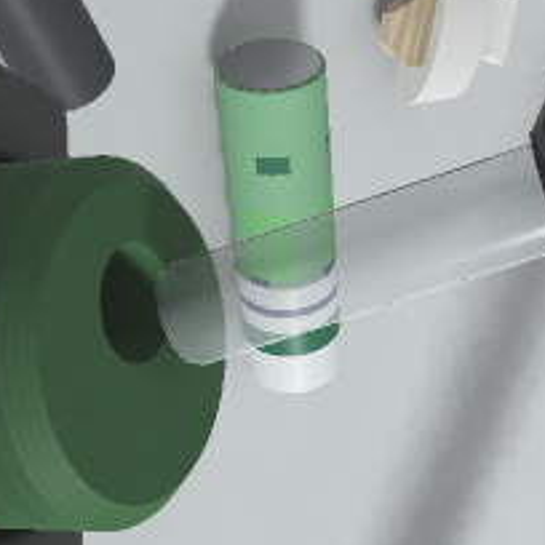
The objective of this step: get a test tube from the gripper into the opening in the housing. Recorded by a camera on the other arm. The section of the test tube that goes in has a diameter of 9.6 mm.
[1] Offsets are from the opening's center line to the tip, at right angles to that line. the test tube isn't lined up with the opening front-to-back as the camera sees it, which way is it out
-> back, away from the camera

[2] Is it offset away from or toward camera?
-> Away

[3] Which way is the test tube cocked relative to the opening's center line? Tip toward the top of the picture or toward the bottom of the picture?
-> down

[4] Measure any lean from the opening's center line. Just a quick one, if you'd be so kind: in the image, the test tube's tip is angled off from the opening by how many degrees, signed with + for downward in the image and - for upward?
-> +15.5°

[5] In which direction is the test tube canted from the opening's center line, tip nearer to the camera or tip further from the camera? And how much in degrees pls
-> 10.0° nearer
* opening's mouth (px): (136, 303)
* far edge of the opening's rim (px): (170, 302)
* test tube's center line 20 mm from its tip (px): (384, 249)
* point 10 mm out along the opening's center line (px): (237, 299)
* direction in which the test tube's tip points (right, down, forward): [-0.94, 0.30, 0.16]
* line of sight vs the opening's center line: 55.9°
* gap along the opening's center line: 1.5 mm
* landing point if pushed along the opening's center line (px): (164, 317)
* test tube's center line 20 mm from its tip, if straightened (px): (381, 310)
